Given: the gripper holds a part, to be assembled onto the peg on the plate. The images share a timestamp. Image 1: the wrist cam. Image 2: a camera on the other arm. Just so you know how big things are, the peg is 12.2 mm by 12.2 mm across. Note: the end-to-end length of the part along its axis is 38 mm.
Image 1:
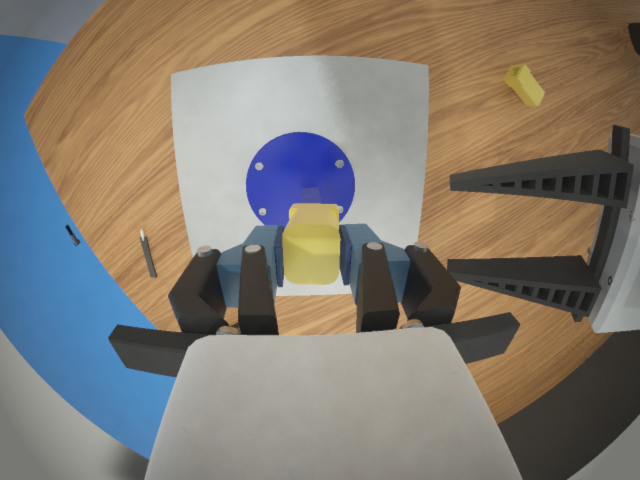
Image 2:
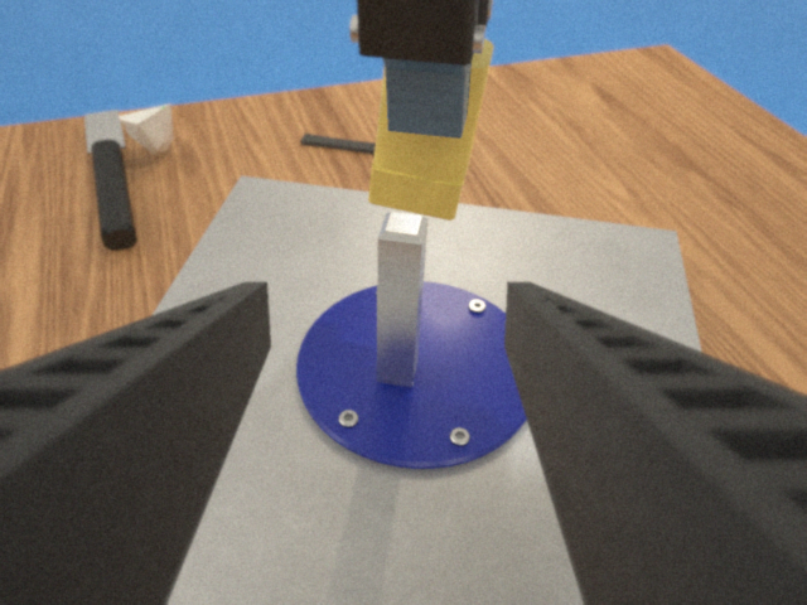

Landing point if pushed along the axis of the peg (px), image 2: (415, 228)
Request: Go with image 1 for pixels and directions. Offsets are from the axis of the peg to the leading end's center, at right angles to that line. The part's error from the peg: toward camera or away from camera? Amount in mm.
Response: Toward camera, 3.5 mm.
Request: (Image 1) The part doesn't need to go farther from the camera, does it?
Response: Yes, it does.
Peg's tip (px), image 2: (403, 223)
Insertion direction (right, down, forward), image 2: [-0.03, 0.72, 0.69]
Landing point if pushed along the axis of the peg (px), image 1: (314, 217)
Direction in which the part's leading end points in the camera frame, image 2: [-0.12, 0.75, 0.66]
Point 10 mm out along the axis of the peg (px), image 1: (311, 231)
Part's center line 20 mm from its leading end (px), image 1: (313, 239)
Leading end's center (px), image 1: (314, 225)
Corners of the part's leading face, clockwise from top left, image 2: (385, 161), (464, 178), (454, 222), (366, 203)
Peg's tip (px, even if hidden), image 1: (311, 224)
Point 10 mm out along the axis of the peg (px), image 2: (405, 193)
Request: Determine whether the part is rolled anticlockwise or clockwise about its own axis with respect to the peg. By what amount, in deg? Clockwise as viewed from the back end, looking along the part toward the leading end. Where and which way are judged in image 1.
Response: 1 deg clockwise
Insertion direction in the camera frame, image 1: [-0.04, -0.41, 0.91]
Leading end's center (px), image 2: (417, 190)
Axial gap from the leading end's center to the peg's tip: 12.4 mm
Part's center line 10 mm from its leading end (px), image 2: (423, 156)
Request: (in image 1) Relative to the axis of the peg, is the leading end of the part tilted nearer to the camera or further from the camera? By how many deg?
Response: 5 deg further
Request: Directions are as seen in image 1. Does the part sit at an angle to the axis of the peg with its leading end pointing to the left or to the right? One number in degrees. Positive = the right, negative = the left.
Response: 3
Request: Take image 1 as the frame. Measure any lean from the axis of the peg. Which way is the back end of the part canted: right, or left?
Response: It's canted left.
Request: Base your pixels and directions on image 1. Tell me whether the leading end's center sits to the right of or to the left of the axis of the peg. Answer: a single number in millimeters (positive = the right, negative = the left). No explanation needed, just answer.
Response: 1.6
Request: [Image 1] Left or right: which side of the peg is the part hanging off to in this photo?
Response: right
